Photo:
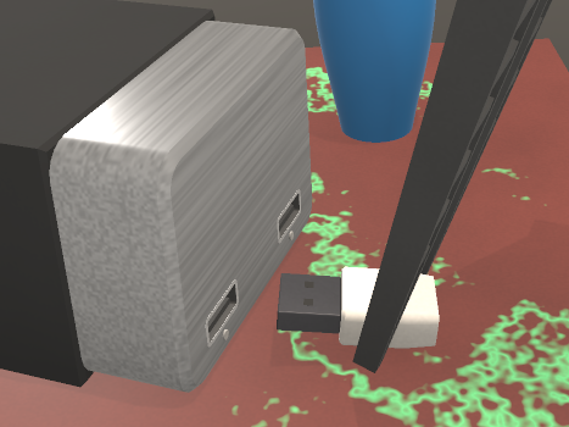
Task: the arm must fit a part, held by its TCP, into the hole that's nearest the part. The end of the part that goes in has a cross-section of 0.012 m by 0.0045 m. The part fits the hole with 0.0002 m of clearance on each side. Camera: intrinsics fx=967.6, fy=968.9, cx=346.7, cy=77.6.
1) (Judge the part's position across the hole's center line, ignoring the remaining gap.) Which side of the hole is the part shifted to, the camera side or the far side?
The far side, 4 mm.

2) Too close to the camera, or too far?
Too far.

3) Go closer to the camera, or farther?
Closer.

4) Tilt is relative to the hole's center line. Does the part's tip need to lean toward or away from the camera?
It needs to lean away from the camera.

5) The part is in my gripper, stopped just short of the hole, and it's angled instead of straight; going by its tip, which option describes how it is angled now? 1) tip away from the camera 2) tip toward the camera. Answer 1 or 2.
2

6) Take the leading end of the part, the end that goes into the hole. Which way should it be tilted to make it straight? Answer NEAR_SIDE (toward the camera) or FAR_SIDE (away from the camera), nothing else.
FAR_SIDE

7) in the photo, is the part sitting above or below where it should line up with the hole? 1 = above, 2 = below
1

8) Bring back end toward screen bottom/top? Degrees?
Toward screen bottom, 7.2°

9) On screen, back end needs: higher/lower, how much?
Lower, 7.2°
